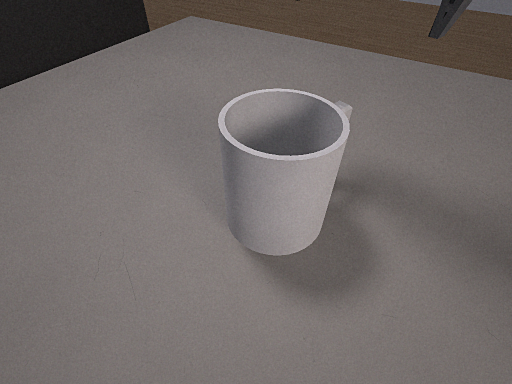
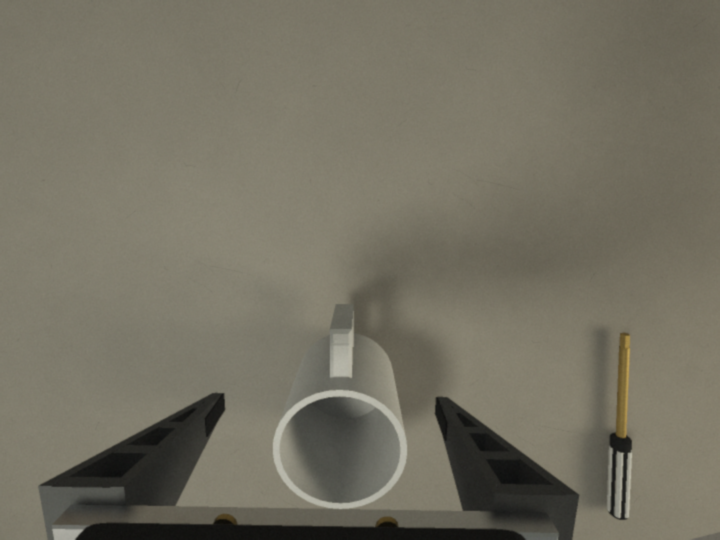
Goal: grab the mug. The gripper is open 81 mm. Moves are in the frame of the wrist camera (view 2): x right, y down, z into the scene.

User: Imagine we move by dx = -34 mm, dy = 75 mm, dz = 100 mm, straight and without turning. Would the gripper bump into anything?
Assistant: Yes.

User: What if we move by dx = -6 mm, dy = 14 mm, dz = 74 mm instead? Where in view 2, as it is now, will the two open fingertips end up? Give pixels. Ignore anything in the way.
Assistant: (261, 378) and (397, 381)

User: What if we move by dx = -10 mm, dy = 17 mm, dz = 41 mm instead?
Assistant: (237, 404) and (398, 406)

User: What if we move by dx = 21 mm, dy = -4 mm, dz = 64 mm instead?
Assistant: (305, 352) and (448, 354)

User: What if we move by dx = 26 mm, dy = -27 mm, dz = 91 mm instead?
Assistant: (319, 305) and (444, 308)

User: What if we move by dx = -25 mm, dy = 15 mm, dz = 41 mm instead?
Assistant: (207, 399) and (368, 402)

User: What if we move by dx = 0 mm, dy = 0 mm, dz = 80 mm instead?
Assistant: (275, 352) and (407, 354)

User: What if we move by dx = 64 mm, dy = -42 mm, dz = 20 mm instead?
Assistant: (386, 288) and (570, 292)

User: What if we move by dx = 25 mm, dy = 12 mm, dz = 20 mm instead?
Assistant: (298, 410) and (480, 413)
